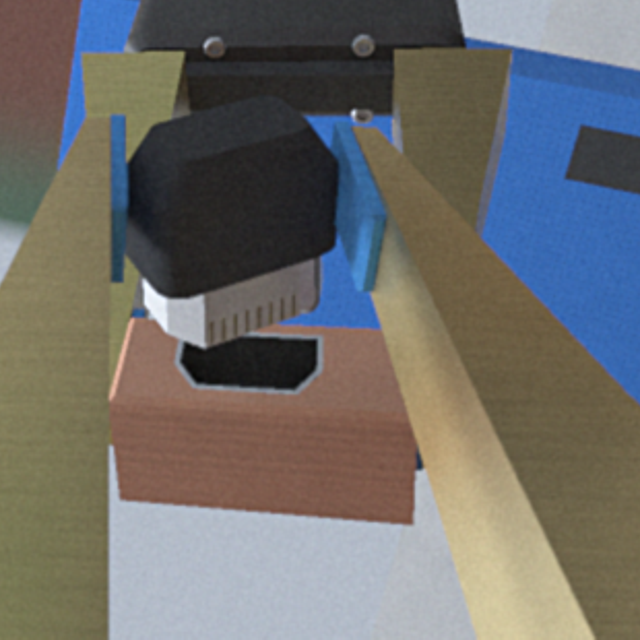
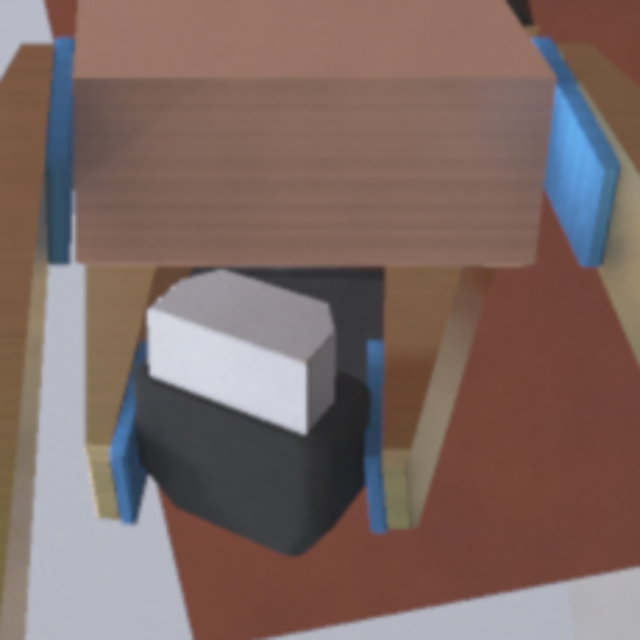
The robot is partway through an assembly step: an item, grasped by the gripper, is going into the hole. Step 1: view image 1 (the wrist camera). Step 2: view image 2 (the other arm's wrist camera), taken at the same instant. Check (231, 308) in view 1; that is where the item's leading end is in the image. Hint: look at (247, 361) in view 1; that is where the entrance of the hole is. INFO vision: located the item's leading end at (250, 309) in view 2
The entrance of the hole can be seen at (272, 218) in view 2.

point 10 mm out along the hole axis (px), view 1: (245, 306)
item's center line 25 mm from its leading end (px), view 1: (229, 144)
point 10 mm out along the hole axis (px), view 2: (268, 303)
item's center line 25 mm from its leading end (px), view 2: (250, 488)
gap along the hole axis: 17.9 mm
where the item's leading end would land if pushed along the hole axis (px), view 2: (255, 167)
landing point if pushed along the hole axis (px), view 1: (237, 412)
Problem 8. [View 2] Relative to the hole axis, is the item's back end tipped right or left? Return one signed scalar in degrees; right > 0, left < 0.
2.0
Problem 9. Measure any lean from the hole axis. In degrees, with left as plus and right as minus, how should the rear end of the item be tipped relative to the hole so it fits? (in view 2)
+2.0°
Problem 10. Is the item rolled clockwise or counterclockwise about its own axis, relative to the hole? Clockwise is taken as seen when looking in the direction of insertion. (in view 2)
counterclockwise
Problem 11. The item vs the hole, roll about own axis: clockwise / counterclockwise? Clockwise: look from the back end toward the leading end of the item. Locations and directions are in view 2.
counterclockwise
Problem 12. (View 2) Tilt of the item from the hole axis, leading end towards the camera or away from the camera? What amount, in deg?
towards, 0.8°
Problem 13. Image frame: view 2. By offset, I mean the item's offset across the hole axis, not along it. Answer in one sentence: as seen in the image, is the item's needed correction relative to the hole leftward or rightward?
Its needed correction is rightward.
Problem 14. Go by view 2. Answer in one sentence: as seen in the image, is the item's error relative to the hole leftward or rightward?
Its error is leftward.
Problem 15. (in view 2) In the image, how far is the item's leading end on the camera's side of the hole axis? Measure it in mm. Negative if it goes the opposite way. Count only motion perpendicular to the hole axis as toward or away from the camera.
-10.7
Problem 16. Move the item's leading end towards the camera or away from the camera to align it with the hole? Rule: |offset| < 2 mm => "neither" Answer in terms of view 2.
towards
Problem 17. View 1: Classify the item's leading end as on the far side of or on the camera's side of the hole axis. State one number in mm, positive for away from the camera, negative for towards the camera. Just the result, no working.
-10.7
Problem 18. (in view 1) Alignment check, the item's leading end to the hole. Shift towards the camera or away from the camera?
away
